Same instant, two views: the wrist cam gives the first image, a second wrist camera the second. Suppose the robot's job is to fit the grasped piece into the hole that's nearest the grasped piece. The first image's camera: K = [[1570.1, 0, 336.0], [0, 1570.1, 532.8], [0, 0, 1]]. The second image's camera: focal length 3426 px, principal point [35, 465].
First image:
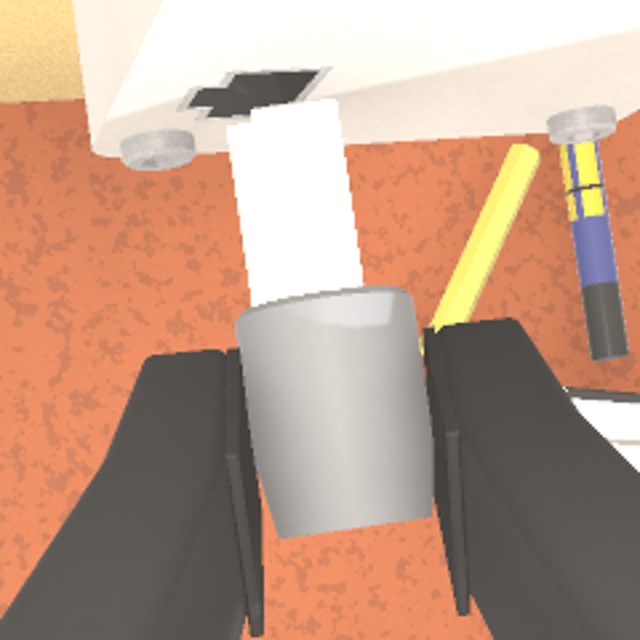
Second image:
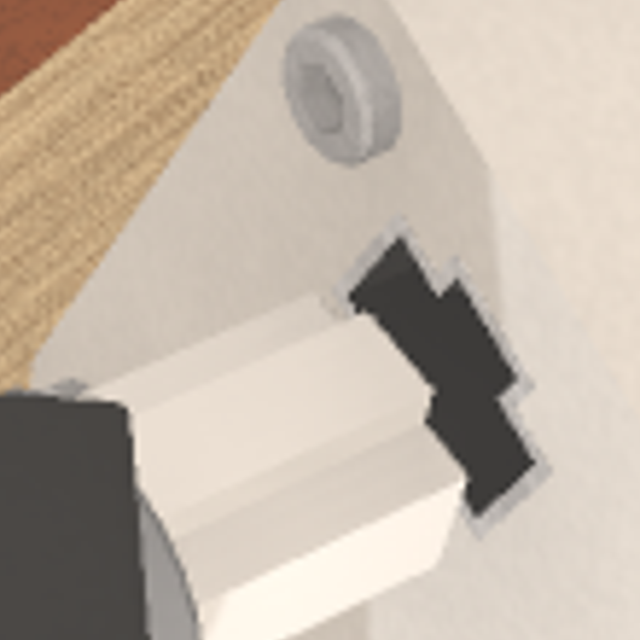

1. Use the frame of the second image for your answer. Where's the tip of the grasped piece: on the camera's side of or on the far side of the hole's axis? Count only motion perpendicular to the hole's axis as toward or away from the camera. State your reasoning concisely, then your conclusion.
The second image: tip at [380, 426], hole at [439, 377]
The first image: tip at [295, 121], hole at [260, 94]
Let g be the gap along the axis, d the offset away from the second image's camera, and s the offset downward in the second image
s ≈ 0.9 mm
In the second image it looks 3.3 mm out along the axis: 0.86 g + 0.51 d = 3.3
In the first image it looks 2.5 mm across the axis (right is positive): 0.89 d + 0.46 s = 2.5
Solving: g = 2.4 mm, d = 2.3 mm
So: Far side
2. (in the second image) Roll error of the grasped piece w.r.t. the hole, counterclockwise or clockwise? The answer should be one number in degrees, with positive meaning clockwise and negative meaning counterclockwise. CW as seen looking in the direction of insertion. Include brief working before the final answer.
Across its tip, its midline runs from [305, 336] to [456, 519]
Matched to the hole, that would run from [315, 316] to [445, 537]
So it's rolled about 17° counterclockwise
So: -17
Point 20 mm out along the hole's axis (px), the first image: [293, 341]
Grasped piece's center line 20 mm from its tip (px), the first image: [331, 366]
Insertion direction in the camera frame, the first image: [-0.13, -0.99, 0.00]
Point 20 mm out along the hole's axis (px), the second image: [61, 546]
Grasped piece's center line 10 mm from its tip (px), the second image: [196, 511]
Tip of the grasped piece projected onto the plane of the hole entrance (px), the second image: [422, 407]
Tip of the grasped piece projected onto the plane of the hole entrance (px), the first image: [291, 91]
